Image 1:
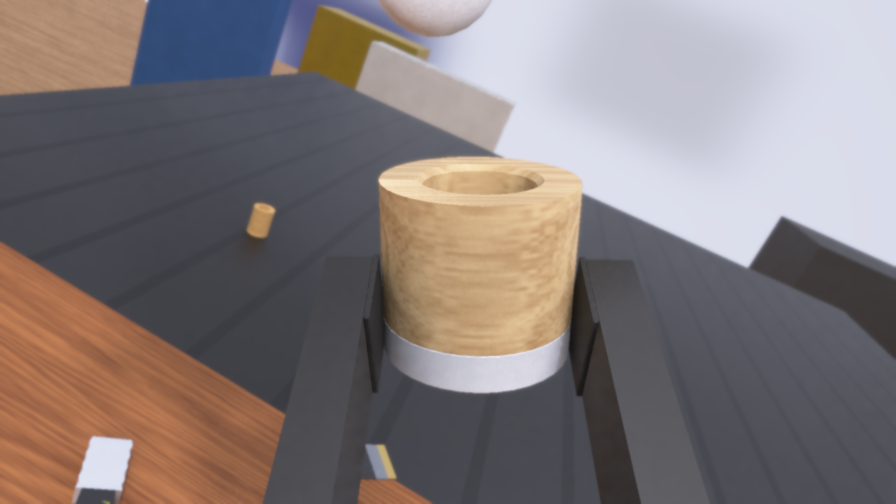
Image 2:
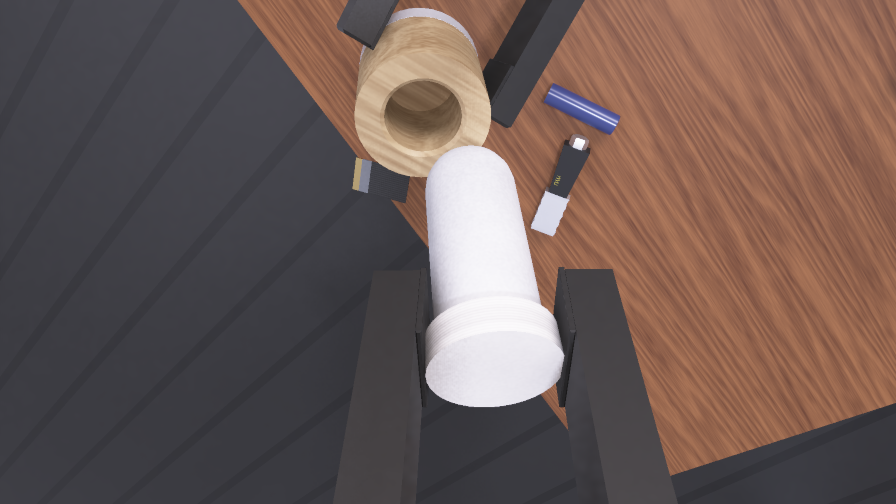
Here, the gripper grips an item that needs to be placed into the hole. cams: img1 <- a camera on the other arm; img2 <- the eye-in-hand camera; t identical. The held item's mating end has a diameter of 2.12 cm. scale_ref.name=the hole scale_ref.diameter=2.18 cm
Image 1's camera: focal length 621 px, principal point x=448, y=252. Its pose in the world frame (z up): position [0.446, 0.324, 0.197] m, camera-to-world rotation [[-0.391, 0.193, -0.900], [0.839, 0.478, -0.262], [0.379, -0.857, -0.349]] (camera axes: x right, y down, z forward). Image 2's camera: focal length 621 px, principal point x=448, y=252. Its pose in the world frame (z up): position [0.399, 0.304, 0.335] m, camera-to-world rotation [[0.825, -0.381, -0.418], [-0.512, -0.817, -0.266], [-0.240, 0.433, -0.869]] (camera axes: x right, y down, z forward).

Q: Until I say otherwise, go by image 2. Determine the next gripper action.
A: Swing the item's tail end 7° toward the camera, pivoting on its leading end. Shift the item 9.8 mm left. Then slide it straight in.
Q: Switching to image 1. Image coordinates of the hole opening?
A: x=480, y=177
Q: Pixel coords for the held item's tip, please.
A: x=439, y=35
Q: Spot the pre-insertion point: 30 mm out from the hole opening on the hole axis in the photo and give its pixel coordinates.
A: x=484, y=7
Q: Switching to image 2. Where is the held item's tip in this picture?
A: x=466, y=163
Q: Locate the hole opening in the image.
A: x=423, y=119
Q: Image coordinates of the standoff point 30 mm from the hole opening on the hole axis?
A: x=427, y=178
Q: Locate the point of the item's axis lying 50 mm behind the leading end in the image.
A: x=489, y=328
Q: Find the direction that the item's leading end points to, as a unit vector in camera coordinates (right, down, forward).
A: [-0.07, -0.73, 0.68]
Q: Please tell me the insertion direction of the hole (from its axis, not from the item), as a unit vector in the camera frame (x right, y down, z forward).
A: [-0.07, -0.64, 0.77]
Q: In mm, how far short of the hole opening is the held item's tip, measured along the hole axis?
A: 25.5 mm
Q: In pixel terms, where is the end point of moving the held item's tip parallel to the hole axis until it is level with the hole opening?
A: x=458, y=114
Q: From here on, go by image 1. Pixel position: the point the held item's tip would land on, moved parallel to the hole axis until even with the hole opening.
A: x=439, y=185
